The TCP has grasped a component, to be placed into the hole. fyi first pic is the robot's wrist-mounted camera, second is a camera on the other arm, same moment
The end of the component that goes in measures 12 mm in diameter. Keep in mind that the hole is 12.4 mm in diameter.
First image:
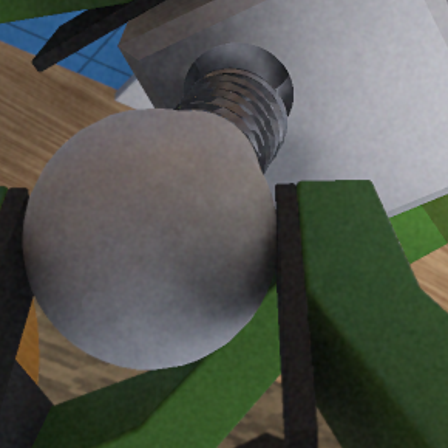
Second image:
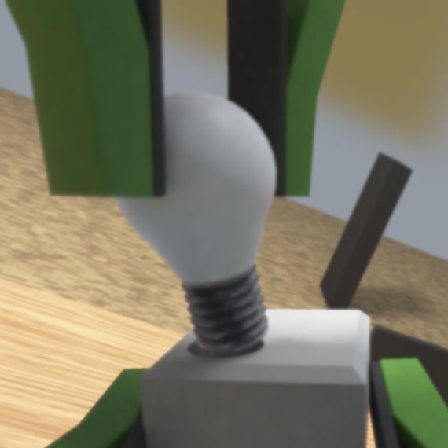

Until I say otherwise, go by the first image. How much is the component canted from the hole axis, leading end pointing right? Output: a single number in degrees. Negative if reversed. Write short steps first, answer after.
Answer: Leading end at [238, 114]
30 mm back along its center line: [134, 260]
If it were straight, that would be at [216, 269]
The difference has a component of 83.0 px left
At about 11.59 px/mm, that's 83.0 / 11.59 = 7.2 mm
Its rear end leans asin(7.2 / 30) = 14° that way, so its leading end points right
Answer: 14

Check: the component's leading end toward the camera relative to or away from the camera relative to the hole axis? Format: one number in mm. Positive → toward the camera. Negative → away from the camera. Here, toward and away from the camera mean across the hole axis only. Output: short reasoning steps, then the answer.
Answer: The first image: leading end at [238, 114], hole at [238, 94]
The second image: leading end at [233, 335], hole at [226, 345]
Let g be the gap along the axis, d the offset away from the first image's camera, and s the offset to the right in the first image
s ≈ 0.3 mm
In the first image it looks 2.3 mm out along the axis: 0.43 g + 0.9 d = 2.3
In the second image it looks 1.5 mm out along the axis: 0.95 g - 0.24 d + 0.19 s = 1.5
Solving: g = 1.9 mm, d = 1.6 mm
Answer: -1.6
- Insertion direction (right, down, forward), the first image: [0.06, -0.36, 0.93]
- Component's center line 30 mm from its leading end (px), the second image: [188, 148]
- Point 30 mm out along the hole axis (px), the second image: [216, 155]
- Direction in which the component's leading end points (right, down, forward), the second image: [0.16, 0.91, 0.39]
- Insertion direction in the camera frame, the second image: [0.02, 0.98, 0.21]
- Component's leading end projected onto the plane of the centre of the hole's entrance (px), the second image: [234, 346]
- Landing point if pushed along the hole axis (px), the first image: [239, 107]
